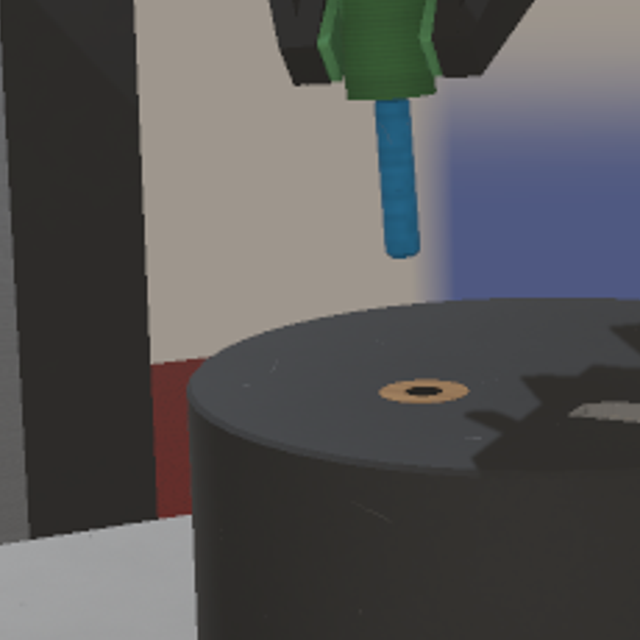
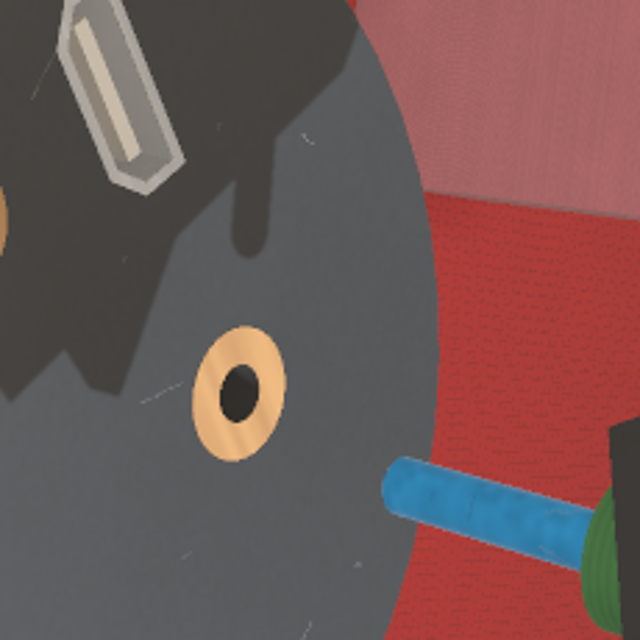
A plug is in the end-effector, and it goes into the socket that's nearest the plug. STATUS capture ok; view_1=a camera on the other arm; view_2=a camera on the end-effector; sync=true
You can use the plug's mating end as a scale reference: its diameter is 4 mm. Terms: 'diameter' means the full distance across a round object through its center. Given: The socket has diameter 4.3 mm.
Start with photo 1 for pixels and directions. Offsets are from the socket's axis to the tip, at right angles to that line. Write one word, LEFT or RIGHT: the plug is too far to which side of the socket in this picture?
LEFT
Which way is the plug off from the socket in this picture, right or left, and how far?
Left, 1.9 mm
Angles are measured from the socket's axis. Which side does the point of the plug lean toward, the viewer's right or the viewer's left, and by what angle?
The viewer's right, 3°
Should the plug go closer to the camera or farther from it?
Closer
